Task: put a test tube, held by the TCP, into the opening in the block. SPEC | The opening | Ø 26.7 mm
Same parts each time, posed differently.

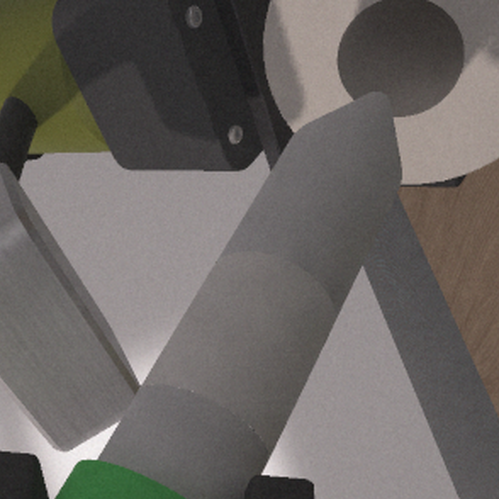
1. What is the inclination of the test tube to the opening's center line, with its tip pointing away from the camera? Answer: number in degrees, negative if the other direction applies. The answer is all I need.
-3

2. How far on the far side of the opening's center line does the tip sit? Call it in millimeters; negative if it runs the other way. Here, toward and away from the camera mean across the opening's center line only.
4.1

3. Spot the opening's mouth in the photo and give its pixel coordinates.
[397, 61]

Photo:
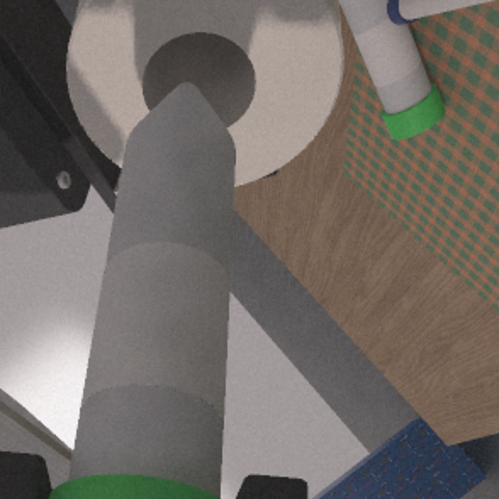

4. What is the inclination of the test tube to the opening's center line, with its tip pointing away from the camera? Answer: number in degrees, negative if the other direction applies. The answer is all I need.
0

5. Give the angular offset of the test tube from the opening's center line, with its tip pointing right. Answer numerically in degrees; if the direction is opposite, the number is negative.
1

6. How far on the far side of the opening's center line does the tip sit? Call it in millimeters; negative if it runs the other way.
0.6

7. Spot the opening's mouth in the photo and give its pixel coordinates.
[198, 87]

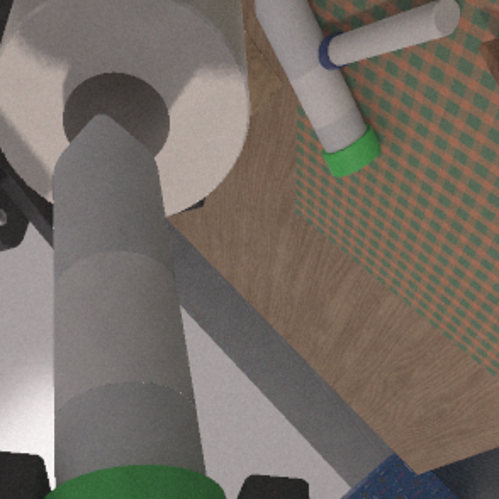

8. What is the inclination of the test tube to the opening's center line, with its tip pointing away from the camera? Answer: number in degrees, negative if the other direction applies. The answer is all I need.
2

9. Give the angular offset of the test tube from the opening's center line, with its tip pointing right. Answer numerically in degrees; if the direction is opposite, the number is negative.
-7

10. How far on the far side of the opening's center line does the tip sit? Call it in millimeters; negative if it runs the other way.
0.5

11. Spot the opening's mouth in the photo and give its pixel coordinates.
[116, 124]

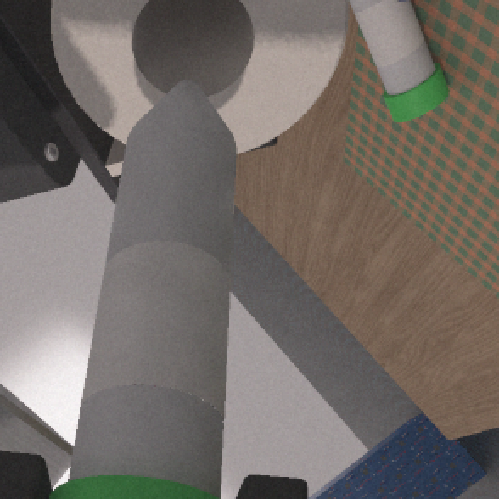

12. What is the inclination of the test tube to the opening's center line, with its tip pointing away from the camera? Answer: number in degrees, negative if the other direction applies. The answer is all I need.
0

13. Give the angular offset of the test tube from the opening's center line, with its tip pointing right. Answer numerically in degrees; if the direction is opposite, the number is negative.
1

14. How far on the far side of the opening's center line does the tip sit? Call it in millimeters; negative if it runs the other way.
11.2

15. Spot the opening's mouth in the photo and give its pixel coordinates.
[192, 44]

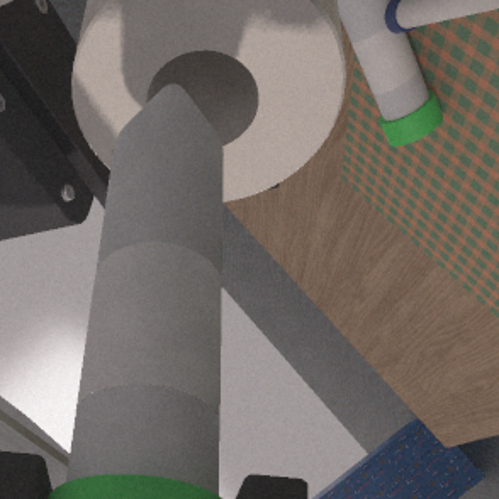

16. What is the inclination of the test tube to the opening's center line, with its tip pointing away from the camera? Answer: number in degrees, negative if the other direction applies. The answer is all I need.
1

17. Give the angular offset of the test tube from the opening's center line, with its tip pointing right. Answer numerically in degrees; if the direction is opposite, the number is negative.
0

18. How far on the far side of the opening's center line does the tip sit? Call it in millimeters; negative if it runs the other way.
-2.0

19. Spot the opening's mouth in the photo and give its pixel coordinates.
[202, 103]

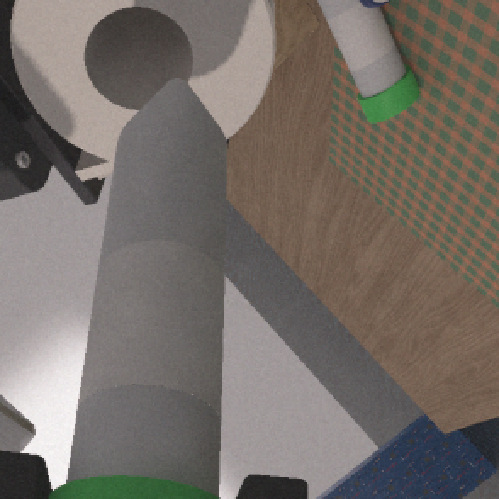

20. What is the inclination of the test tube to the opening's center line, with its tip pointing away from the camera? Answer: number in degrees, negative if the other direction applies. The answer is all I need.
0

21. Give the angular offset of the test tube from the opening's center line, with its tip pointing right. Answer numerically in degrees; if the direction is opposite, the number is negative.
0

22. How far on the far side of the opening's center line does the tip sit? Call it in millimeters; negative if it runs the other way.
-1.2

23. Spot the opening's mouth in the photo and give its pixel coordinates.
[138, 62]

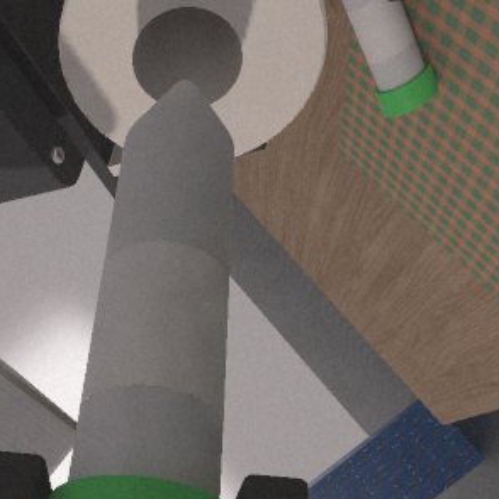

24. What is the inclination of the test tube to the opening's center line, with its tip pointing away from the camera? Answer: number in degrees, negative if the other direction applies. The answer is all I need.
1

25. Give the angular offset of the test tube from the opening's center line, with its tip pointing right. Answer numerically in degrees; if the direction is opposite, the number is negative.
1

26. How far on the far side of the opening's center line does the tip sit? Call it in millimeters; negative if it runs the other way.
0.1

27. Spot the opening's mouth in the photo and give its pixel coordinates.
[186, 61]

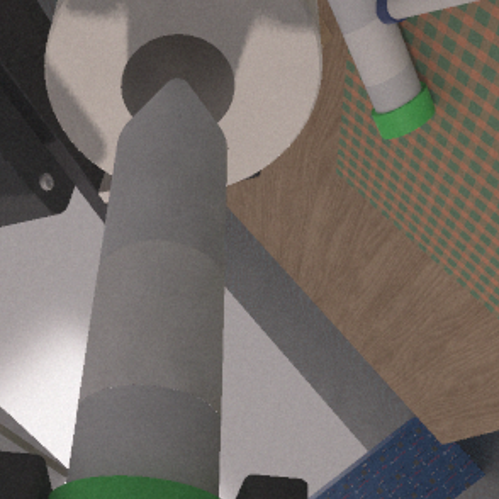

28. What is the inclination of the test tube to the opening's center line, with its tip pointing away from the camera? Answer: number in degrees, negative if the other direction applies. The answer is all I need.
0

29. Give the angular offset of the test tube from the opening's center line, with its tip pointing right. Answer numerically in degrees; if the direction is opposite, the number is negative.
0

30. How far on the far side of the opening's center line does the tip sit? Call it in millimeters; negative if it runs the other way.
0.0

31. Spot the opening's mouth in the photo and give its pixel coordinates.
[177, 89]
